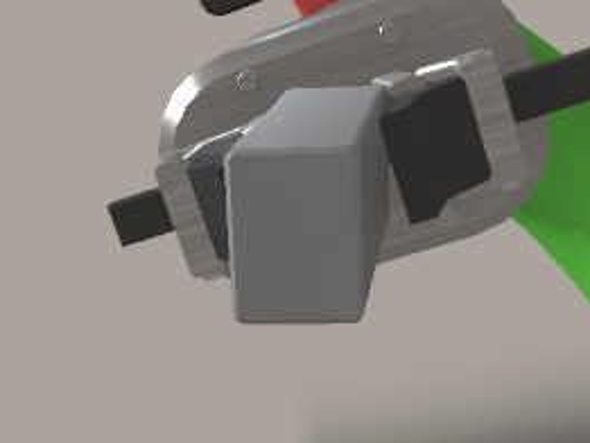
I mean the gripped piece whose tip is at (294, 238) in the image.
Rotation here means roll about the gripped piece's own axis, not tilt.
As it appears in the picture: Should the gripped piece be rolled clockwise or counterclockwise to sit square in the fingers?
counterclockwise

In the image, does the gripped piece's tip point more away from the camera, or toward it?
toward

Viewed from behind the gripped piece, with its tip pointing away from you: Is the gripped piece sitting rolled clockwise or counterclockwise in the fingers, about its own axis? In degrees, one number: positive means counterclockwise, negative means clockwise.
16.3

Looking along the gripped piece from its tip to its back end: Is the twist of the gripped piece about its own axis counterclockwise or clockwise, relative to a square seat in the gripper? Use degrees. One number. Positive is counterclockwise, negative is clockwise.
-16.3

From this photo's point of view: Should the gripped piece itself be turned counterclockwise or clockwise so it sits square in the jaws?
counterclockwise
